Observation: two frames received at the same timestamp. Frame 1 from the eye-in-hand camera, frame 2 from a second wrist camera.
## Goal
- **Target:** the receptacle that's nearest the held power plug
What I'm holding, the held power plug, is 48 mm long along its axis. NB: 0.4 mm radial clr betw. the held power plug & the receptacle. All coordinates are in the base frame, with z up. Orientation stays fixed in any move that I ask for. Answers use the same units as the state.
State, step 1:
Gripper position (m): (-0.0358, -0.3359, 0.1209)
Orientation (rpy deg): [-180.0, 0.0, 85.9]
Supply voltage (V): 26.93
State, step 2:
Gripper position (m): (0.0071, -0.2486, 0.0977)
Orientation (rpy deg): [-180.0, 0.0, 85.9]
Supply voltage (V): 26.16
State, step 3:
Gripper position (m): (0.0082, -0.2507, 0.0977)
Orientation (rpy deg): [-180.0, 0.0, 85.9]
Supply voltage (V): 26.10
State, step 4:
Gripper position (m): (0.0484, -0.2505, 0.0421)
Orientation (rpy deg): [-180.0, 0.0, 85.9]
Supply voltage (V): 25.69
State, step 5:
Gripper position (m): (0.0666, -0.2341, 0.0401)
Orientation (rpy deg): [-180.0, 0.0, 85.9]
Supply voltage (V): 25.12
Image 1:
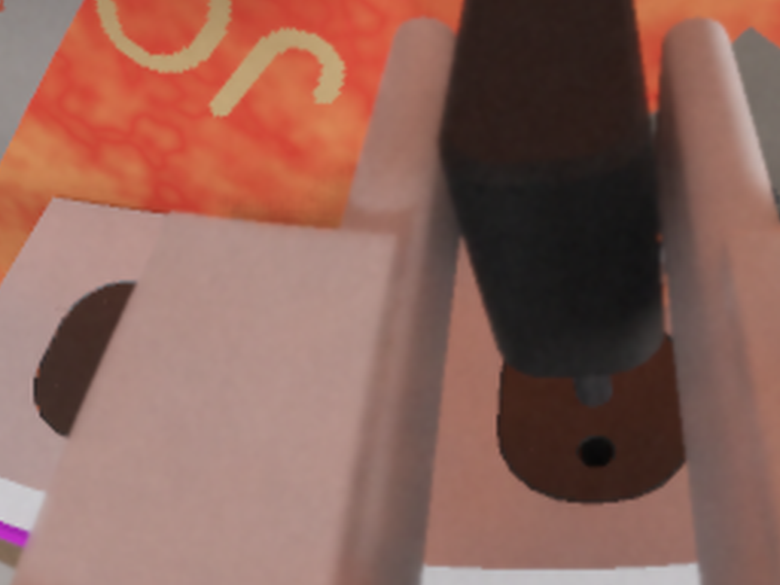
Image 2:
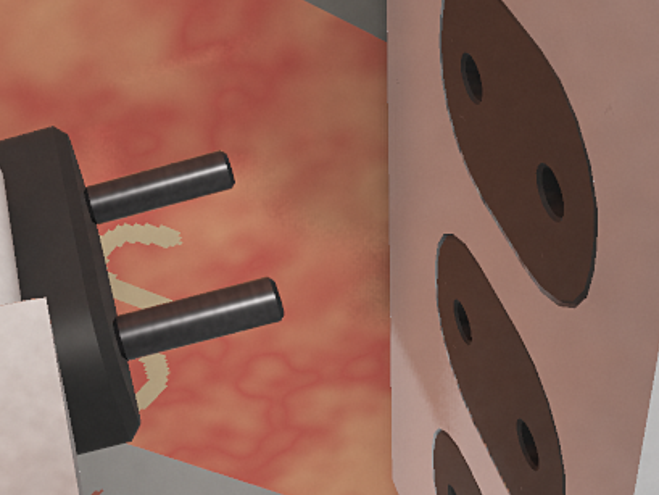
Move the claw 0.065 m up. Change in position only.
(0.0000, 0.0000, 0.0650)
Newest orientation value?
[-180.0, 0.0, 85.9]
